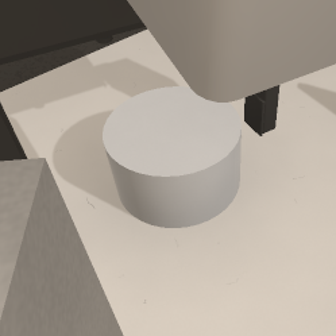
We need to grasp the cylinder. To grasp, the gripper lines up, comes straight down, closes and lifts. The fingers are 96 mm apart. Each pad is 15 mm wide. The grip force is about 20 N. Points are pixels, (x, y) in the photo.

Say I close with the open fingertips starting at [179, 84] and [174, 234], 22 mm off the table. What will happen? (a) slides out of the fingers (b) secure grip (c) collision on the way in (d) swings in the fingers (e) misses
b
